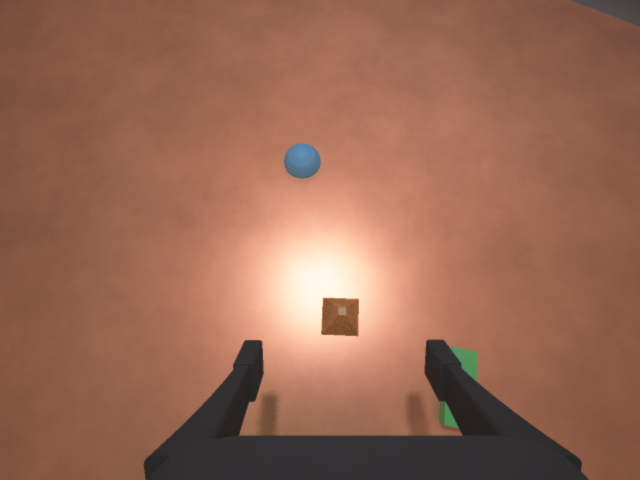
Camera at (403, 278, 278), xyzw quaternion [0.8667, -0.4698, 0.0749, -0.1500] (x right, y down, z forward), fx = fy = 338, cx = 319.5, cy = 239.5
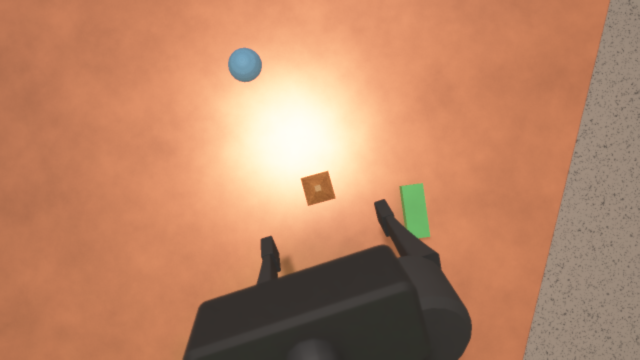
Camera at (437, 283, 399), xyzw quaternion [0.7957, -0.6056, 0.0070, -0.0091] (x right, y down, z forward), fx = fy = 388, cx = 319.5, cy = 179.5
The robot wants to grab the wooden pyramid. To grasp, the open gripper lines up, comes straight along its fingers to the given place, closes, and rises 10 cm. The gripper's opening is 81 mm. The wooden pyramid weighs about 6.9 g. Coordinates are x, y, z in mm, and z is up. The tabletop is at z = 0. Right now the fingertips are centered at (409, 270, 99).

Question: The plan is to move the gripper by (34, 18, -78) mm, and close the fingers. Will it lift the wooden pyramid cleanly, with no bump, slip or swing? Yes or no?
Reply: Yes

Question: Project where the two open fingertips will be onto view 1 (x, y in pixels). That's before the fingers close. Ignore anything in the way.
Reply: (288, 304) and (395, 304)

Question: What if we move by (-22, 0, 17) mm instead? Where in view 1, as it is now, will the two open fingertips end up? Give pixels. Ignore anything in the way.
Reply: (226, 402) and (412, 402)

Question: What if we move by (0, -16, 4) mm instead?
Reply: (288, 377) and (457, 376)

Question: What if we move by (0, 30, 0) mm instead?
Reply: (217, 324) and (373, 323)

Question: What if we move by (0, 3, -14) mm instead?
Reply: (263, 354) and (412, 353)

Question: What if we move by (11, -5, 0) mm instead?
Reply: (284, 343) and (443, 342)

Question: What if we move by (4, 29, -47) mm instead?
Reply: (243, 326) and (367, 325)

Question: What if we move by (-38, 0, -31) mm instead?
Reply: (231, 418) and (377, 418)

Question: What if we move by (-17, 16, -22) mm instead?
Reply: (228, 368) and (374, 368)
